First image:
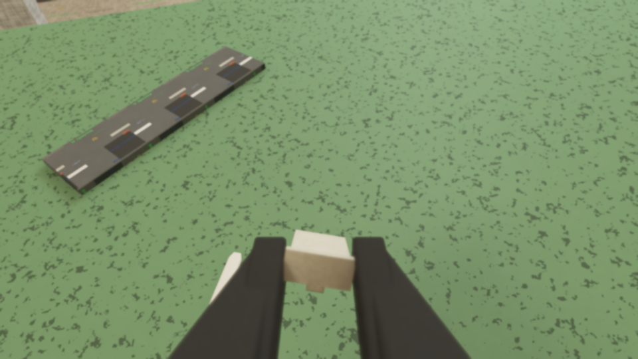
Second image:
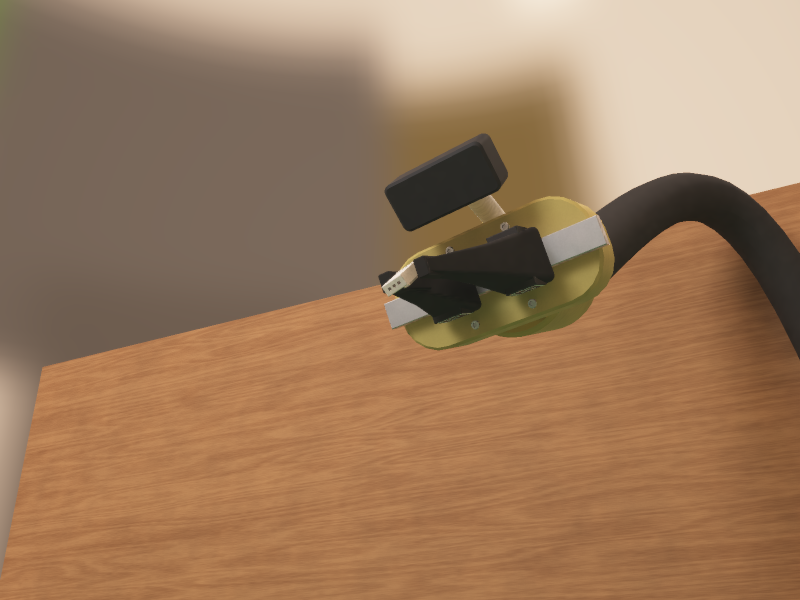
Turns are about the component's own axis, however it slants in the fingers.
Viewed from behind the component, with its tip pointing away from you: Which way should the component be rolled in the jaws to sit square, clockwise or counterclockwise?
counterclockwise
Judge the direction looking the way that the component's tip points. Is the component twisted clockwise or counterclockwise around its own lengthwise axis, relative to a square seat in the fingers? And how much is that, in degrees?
9° clockwise
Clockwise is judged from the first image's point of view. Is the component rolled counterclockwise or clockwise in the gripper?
clockwise
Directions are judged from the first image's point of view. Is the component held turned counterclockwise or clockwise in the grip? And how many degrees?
9° clockwise
